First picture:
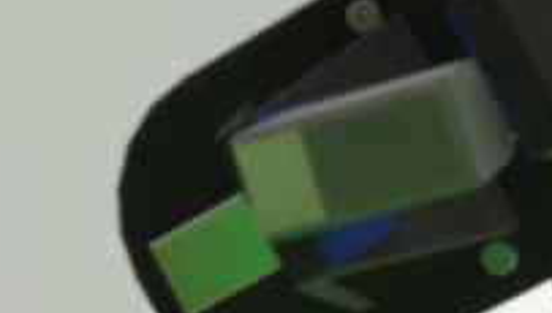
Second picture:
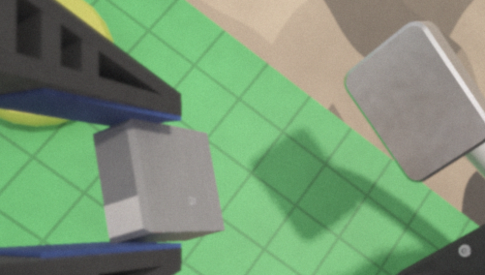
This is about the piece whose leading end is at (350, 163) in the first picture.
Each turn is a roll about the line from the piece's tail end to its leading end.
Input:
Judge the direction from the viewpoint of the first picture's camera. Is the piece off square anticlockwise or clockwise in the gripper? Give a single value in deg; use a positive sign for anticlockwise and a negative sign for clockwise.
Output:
-13
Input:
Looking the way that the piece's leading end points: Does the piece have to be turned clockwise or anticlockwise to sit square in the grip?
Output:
Clockwise
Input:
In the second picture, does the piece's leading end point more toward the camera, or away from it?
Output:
Away
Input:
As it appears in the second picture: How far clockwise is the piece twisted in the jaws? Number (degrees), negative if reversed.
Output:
-13
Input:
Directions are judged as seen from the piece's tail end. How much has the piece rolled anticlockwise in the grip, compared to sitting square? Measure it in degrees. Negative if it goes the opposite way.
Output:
13
